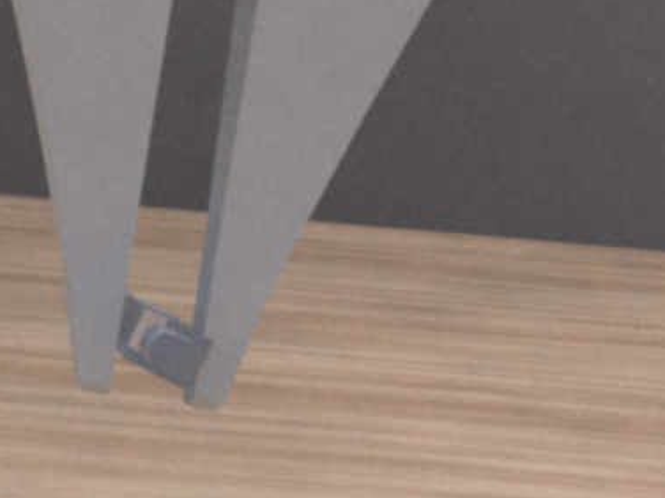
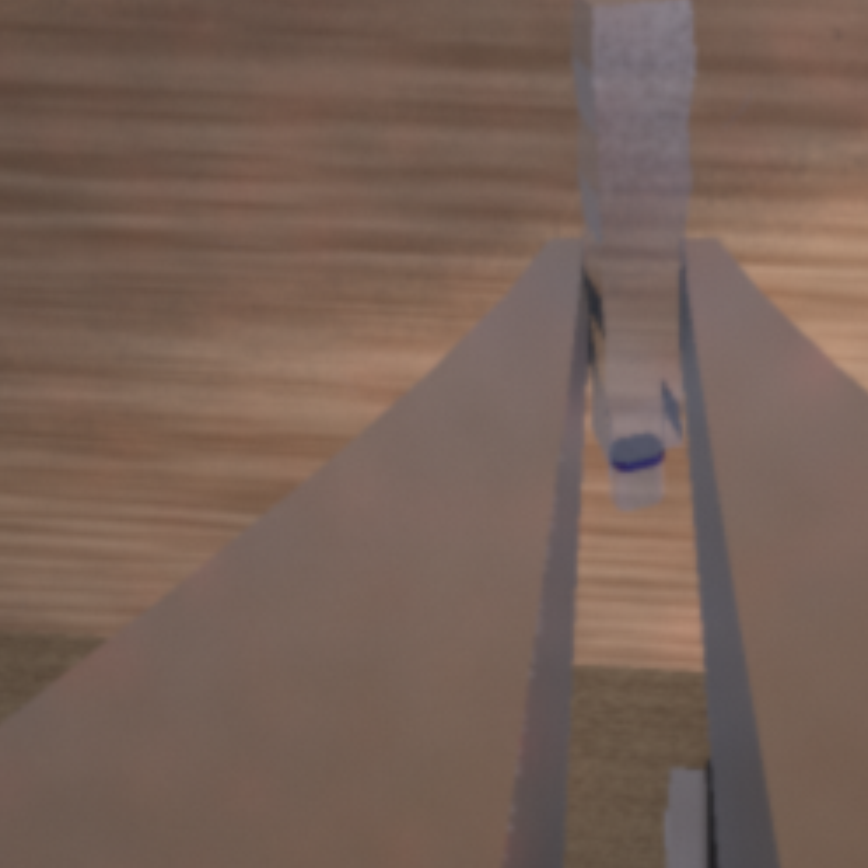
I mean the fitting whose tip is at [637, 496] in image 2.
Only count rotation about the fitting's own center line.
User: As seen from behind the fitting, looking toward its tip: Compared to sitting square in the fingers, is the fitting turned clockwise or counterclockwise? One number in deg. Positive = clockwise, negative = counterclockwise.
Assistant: -18
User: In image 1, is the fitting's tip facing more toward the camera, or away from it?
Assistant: Toward
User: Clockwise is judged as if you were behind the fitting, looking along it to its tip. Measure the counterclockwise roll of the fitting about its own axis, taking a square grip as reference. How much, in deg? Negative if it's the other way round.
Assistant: +18
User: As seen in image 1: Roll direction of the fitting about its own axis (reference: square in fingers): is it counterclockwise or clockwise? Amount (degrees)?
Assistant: Clockwise, 18°
